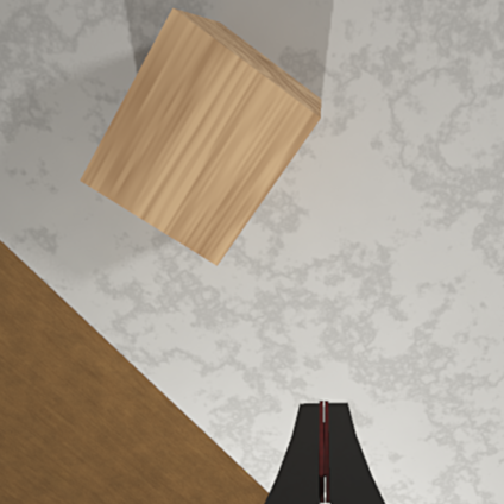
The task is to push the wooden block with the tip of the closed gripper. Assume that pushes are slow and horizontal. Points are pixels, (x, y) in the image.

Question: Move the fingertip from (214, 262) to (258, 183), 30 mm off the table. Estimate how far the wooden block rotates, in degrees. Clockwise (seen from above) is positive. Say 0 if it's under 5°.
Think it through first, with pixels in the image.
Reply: In the image, it goes mostly up.
The center of mass is at (218, 133). Projected to the push's height, it's at (223, 130).
The push's line passes right of the center of mass.
Pushing up, right of the center of mass, turns it counterclockwise.
Answer: -22
